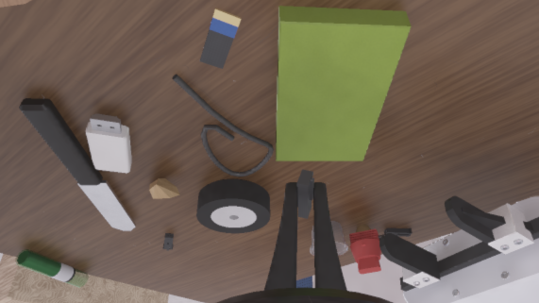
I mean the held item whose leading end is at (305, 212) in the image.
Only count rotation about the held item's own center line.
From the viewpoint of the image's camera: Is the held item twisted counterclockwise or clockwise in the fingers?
clockwise
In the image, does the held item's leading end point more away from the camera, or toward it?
away
